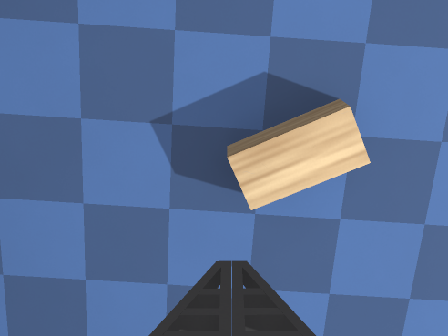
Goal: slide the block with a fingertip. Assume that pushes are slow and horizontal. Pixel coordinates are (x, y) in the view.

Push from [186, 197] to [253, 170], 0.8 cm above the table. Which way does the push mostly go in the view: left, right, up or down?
right

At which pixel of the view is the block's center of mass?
[295, 154]

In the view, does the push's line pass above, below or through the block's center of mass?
Through it

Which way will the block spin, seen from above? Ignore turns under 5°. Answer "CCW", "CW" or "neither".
neither
